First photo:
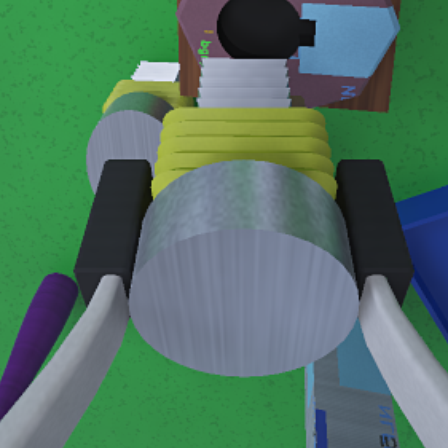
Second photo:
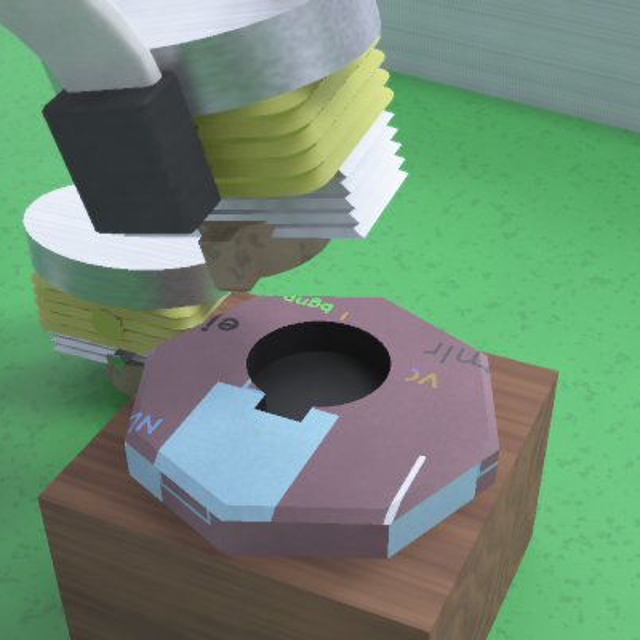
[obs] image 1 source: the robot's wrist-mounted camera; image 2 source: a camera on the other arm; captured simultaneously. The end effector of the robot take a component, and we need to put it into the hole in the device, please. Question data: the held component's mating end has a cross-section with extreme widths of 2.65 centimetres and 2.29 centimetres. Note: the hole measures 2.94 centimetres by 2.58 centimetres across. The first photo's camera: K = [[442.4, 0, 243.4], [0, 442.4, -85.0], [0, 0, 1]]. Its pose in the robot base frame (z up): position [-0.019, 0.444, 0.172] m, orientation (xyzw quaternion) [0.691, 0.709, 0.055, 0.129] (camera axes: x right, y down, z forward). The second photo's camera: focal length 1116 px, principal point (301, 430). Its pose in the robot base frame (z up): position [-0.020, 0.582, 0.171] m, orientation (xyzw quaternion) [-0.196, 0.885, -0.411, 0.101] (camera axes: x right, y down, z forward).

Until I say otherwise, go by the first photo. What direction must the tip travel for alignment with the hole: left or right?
Right
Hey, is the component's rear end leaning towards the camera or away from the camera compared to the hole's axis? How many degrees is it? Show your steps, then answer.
Tip at (244, 102)
30 mm back along its center line: (244, 231)
If it were straight, that would be at (227, 206)
The difference has a component of 26.0 px away from the camera
At about 4.0 px/mm, that's 26.0 / 4.0 = 6.5 mm
Its rear end leans asin(6.5 / 30) = 13° that way, so its tip points towards the camera
=> 13 degrees away
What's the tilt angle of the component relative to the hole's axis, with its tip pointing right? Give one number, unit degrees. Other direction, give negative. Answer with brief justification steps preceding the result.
Tip at (244, 102)
30 mm back along its center line: (244, 231)
If it were straight, that would be at (227, 206)
The difference has a component of 20.1 px right
At about 5.15 px/mm, that's 20.1 / 5.15 = 3.9 mm
Its rear end leans asin(3.9 / 30) = 7° that way, so its tip points left
=> -7
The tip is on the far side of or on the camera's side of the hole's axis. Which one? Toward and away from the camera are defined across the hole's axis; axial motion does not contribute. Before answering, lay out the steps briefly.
The first photo: tip at (244, 102), hole at (259, 29)
The second photo: tip at (273, 241), hole at (318, 362)
Let g be the gap along the axis, d the offset away from the first photo's camera, and s the offset to the right in the first photo
s ≈ -1.0 mm
In the first photo it looks 18.6 mm out along the axis: 0.49 g + 0.87 d + 0.01 s = 18.6
In the second photo it looks 20.4 mm out along the axis: 0.8 g + 0.31 d - 0.5 s = 20.4
Solving: g = 21.2 mm, d = 9.4 mm
=> Far side
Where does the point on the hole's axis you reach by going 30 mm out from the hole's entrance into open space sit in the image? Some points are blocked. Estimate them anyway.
(249, 94)
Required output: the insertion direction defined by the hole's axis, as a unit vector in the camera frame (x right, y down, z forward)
[0.11, -0.26, 0.96]
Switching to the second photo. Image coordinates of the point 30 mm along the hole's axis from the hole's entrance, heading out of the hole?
(317, 211)
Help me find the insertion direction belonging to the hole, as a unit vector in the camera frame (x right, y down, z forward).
[0.02, 0.77, 0.64]
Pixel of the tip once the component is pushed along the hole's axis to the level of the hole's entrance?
(277, 343)
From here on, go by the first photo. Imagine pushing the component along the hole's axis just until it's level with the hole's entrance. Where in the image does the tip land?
(251, 56)
